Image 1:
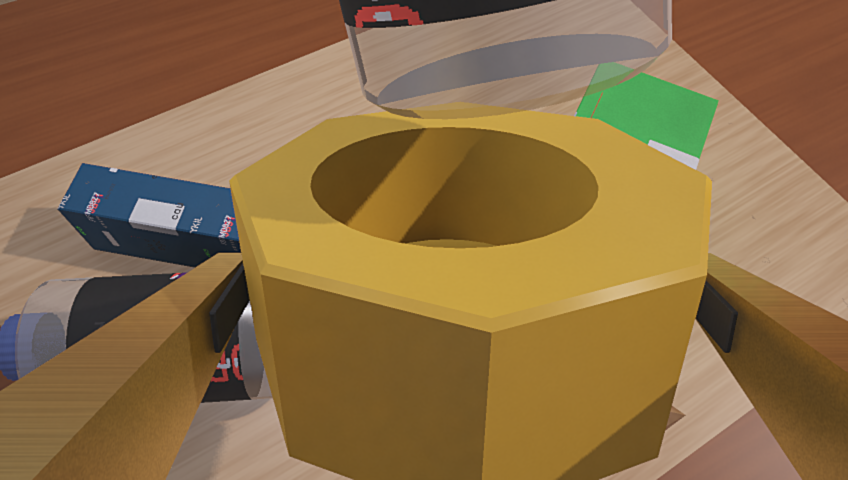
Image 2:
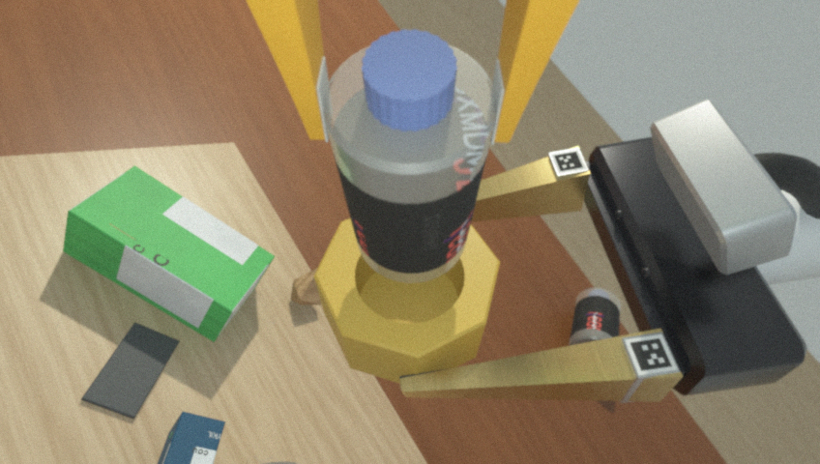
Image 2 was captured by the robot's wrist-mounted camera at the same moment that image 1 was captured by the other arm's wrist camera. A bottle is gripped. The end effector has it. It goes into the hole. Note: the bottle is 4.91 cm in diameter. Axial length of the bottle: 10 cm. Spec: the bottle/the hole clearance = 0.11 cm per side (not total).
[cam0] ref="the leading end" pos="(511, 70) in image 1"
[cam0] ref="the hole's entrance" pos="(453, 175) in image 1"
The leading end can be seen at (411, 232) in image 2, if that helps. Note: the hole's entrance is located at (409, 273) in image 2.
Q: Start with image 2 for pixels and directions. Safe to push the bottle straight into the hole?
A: No. Swing the bottle's rear end 12 degrees away from the camera, pivoting on its leading end. Shift the bottle 9.1 mm toward the camera. Then slide it straight in.
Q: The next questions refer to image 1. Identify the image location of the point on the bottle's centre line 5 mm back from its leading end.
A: (507, 39)
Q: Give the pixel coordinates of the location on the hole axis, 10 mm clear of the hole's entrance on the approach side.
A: (454, 123)
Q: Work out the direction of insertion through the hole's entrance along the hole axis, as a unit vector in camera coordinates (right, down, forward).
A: [0.00, 0.87, 0.50]
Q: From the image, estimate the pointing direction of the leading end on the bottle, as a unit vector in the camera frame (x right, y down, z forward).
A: [0.20, 0.87, 0.46]
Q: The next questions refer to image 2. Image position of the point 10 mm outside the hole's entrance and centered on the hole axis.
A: (410, 261)
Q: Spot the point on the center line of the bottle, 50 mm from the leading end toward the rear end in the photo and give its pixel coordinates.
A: (410, 170)
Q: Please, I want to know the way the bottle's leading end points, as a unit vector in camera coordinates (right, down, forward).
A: [0.01, 0.43, 0.90]
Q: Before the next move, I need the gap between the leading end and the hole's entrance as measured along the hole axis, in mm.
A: 19.5 mm
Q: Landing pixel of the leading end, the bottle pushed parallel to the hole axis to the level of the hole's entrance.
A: (411, 257)
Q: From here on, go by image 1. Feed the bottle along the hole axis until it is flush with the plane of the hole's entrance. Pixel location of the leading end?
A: (503, 179)
